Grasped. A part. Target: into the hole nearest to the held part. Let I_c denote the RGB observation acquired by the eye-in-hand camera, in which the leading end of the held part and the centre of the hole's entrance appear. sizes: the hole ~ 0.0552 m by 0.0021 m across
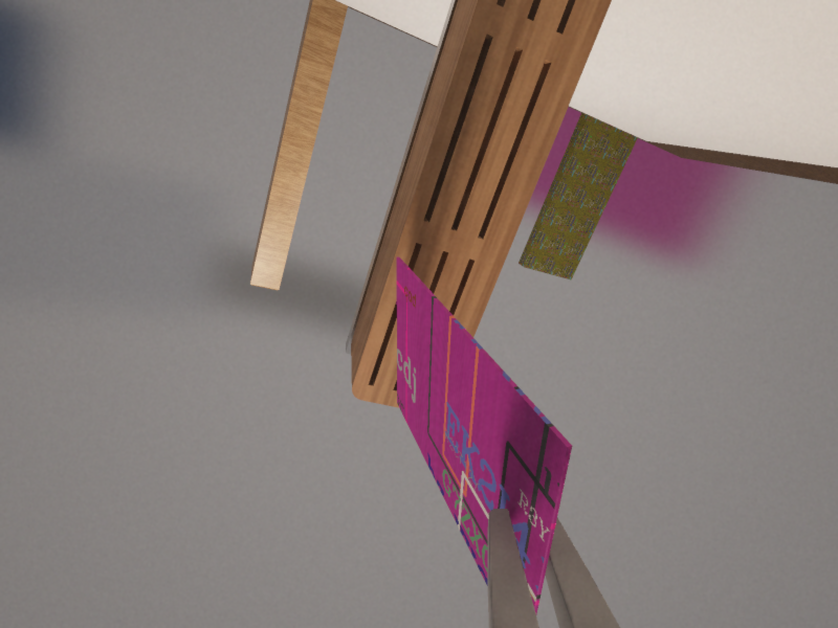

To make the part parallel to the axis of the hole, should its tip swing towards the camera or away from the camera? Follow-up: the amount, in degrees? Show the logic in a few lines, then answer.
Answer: Tip at [398, 335]
50 mm back along its center line: [459, 433]
If it were straight, that would be at [420, 429]
The difference has a component of 16.5 px away from the camera
At about 3.49 px/mm, that's 16.5 / 3.49 = 4.7 mm
Its back end leans asin(4.7 / 50) = 5° that way, so its tip points towards the camera
=> away, 5 deg
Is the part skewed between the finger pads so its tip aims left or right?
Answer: left
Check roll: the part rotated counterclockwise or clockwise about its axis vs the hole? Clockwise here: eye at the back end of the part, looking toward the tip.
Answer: counterclockwise
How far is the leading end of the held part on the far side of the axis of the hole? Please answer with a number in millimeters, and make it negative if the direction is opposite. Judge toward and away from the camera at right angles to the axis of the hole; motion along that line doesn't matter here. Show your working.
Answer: Tip at [398, 335], hole at [393, 318]
Gap along the axis ≈ 10.7 mm
Pushed straight in, it lands at [394, 322]
Its miss has a component of 4.0 px away from the camera
Scale that way ≈ 2.63 px/mm
Offset = 4.0 / 2.63 = 1.5 mm
=> 1.5
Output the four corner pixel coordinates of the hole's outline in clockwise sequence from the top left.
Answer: [415, 243], [421, 245], [373, 385], [368, 384]
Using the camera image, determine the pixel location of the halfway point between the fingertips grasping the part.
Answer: [519, 515]
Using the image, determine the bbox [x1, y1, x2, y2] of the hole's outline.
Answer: [368, 243, 421, 385]
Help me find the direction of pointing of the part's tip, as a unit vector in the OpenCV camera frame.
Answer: [-0.33, -0.42, 0.84]
